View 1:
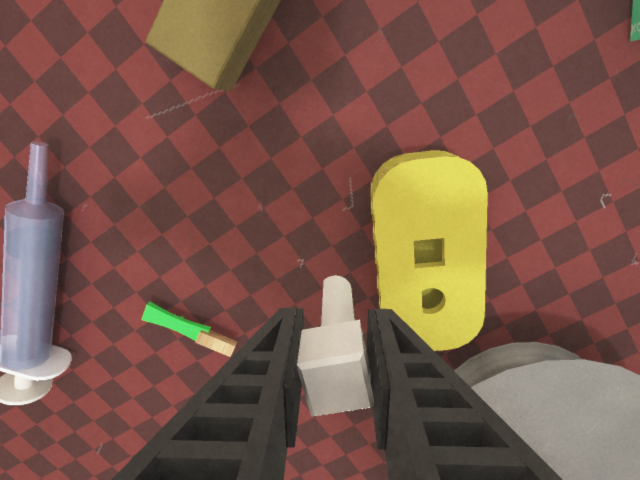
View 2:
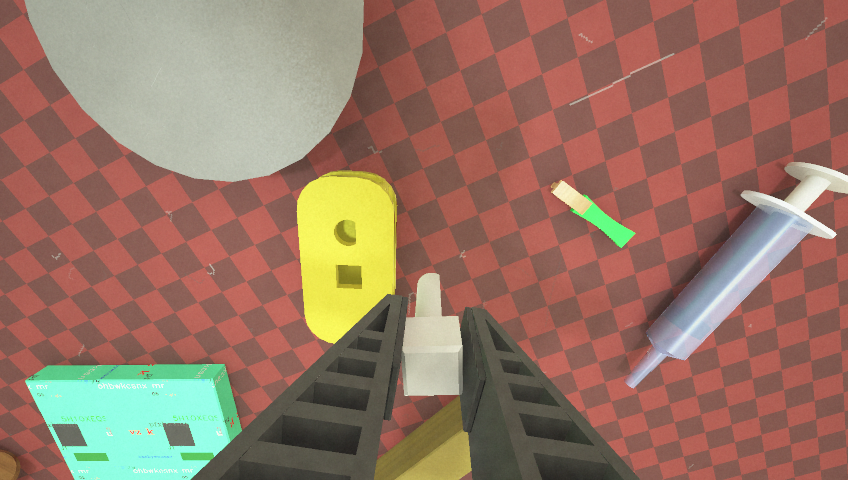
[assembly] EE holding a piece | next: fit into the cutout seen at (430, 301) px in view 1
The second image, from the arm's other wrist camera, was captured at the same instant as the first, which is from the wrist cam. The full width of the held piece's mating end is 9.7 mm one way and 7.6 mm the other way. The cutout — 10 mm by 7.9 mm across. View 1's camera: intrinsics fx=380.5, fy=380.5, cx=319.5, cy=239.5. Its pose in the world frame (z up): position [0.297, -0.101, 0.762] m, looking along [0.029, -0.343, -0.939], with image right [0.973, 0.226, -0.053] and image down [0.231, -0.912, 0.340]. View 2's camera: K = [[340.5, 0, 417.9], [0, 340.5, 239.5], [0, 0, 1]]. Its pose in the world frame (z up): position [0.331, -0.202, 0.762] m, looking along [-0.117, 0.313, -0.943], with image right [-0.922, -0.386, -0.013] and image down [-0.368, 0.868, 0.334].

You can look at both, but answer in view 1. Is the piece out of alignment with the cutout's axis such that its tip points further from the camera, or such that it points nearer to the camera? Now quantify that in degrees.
0°
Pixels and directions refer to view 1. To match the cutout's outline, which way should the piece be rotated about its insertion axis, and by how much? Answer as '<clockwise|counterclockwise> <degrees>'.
clockwise 6
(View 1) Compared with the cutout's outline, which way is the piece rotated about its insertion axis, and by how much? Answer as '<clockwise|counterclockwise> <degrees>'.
counterclockwise 6
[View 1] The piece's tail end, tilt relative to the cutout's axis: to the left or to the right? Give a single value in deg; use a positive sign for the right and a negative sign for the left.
1
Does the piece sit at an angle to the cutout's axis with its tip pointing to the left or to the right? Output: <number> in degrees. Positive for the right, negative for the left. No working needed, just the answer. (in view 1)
-1
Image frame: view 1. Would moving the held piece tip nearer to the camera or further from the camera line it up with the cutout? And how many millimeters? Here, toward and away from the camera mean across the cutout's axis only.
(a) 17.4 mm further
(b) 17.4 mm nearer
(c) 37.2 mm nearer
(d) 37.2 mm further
a
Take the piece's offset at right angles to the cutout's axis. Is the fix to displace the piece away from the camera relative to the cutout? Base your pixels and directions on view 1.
Yes
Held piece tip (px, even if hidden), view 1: (335, 289)
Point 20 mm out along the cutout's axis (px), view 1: (446, 335)
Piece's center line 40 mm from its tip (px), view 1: (336, 377)
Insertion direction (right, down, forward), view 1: [0.05, -0.34, 0.94]
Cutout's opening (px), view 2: (347, 233)
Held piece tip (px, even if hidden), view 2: (431, 284)
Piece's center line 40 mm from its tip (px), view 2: (432, 364)
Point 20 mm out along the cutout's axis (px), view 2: (334, 253)
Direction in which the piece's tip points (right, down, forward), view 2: [0.03, -0.34, 0.94]
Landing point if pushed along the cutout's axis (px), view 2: (430, 270)
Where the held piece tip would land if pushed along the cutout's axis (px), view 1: (335, 273)
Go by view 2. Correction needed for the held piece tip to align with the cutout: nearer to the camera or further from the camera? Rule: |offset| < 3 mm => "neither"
Nearer
